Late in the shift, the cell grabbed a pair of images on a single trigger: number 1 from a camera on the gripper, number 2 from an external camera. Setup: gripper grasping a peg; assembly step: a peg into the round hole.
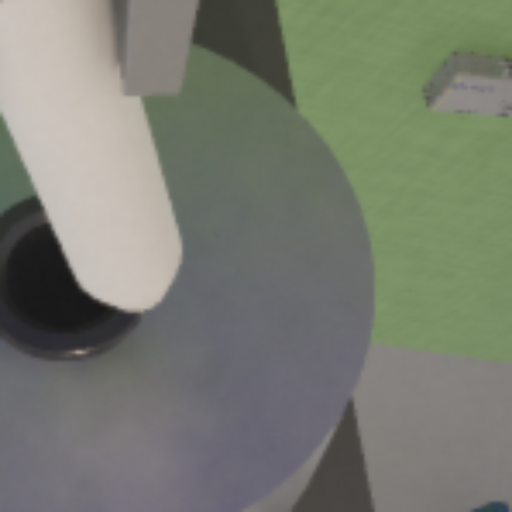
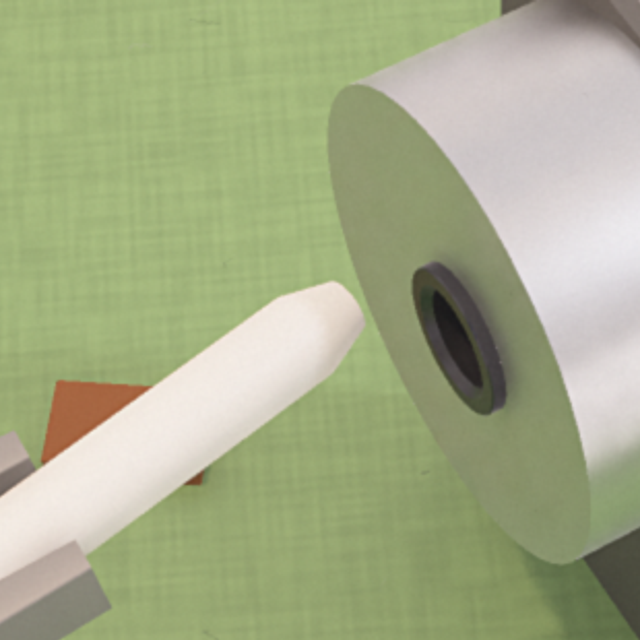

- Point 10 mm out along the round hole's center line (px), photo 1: [63, 245]
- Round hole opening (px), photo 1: [63, 268]
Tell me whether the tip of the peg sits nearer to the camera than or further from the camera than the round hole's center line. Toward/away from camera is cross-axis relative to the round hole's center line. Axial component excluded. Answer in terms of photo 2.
Nearer
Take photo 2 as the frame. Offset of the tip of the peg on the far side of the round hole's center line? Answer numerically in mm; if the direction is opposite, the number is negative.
-3.7
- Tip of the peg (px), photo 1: [136, 280]
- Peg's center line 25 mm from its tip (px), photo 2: [255, 371]
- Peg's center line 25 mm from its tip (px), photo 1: [112, 216]
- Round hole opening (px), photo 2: [451, 342]
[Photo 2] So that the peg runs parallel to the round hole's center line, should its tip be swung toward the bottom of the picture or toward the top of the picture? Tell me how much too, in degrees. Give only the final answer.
10° down
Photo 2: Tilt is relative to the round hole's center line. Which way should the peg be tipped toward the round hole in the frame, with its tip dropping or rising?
dropping
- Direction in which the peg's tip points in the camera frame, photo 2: [0.75, -0.59, 0.28]
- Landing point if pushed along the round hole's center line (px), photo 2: [422, 269]
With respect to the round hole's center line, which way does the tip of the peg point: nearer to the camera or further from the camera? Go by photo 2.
Further
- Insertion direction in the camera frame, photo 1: [0.00, 0.60, 0.80]
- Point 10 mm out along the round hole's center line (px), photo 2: [410, 362]
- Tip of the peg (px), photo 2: [346, 305]
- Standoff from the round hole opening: 18.4 mm
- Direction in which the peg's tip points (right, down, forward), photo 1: [0.20, 0.58, 0.79]
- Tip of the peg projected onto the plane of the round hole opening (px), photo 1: [131, 322]
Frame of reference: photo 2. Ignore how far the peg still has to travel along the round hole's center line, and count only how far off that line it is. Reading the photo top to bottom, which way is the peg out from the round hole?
Toward the top
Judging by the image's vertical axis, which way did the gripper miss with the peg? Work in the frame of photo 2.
Up
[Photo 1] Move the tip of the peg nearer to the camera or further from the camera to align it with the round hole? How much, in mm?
10.3 mm further
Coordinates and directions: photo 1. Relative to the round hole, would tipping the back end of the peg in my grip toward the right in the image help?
Yes
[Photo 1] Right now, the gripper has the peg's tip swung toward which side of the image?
Right
